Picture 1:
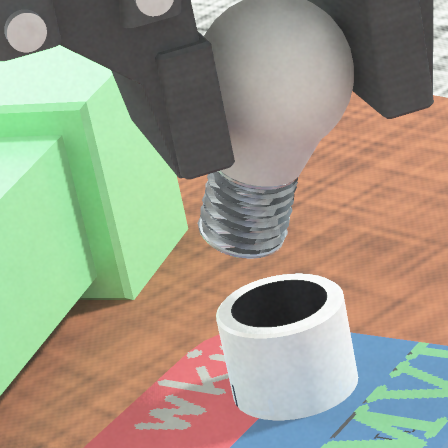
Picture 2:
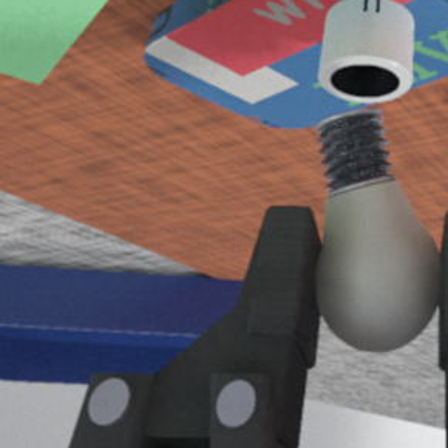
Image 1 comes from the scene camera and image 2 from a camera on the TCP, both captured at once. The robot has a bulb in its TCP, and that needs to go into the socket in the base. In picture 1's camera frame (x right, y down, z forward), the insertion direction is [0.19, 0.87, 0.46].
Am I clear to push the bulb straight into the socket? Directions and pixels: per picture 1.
No. Tilt the bulb's tail end 19 degrees left and 13 degrees away from the camera, pivoting on its leading end. Shift the bulb 3.1 mm right and 4.1 mm towards the camera. Then slide it straight in.
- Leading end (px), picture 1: x=241, y=233
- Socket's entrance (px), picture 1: x=279, y=303
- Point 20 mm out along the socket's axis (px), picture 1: x=252, y=167
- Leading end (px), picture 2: x=347, y=116
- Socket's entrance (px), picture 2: x=365, y=81
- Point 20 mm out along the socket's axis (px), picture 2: x=356, y=191
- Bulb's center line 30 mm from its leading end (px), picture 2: x=386, y=314
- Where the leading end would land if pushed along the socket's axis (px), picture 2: x=352, y=68
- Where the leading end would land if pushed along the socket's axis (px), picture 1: x=253, y=294
